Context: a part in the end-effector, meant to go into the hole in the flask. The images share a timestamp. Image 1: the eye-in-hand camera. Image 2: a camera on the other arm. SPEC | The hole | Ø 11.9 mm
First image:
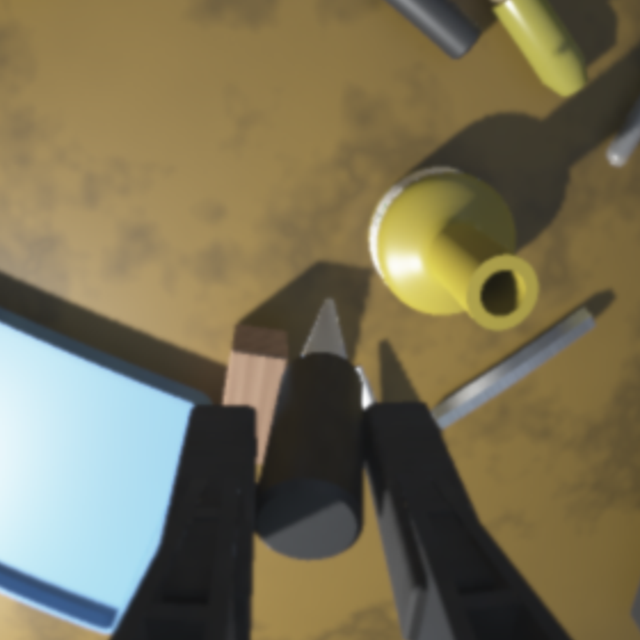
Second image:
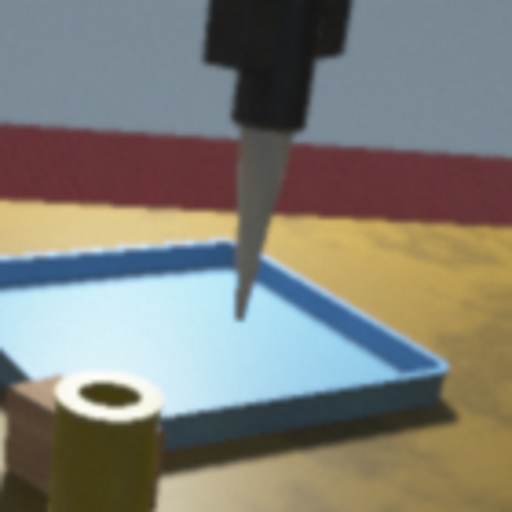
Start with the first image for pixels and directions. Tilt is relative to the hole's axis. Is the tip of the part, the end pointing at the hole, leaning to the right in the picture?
Yes
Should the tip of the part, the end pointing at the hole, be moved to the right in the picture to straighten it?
No
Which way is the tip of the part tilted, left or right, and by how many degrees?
Right, 7 degrees
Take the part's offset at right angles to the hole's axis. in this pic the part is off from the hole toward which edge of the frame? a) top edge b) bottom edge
b
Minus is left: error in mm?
-42.2 mm
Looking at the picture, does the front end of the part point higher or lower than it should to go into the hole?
higher
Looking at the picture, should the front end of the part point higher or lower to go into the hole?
lower
